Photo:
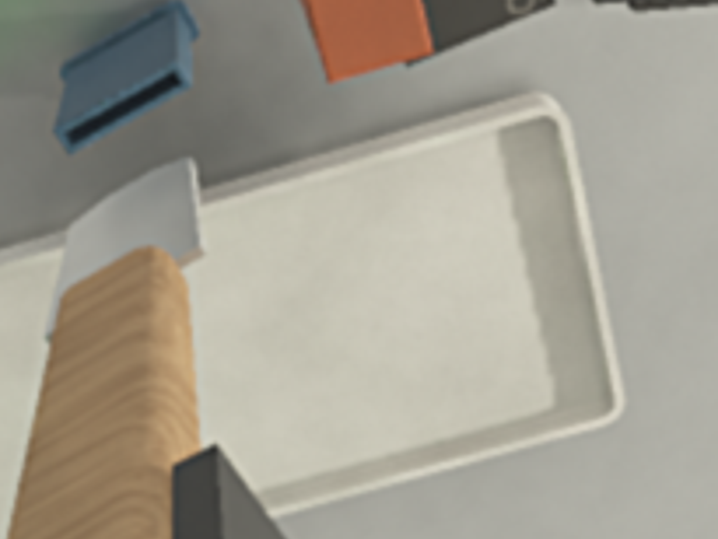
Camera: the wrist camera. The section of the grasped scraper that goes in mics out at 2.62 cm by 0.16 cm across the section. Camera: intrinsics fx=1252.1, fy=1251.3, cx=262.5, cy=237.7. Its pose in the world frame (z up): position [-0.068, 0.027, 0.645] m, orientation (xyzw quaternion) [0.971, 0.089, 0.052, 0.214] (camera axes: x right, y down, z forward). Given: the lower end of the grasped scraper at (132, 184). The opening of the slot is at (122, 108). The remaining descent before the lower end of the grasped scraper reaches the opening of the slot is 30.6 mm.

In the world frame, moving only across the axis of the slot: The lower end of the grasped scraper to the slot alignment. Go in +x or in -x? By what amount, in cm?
-x, 0.39 cm
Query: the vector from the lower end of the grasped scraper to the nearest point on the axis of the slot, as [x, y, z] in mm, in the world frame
[-3.9, 4.2, 0.0]
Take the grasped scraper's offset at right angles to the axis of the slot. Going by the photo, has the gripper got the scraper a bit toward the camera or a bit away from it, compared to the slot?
A bit away from the camera, 4.4 mm.
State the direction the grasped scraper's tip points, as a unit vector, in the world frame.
[0.01, -0.16, -0.99]
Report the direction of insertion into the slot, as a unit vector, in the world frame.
[0.00, 0.00, -1.00]
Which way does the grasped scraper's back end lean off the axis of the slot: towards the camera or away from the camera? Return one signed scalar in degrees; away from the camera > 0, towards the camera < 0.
-9
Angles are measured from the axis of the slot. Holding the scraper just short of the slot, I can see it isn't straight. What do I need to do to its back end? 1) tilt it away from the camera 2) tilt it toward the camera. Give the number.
1
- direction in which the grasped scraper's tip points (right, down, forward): [-0.08, -0.28, 0.96]
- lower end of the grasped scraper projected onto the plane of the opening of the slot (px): (137, 129)
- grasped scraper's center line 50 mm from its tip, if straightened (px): (122, 307)
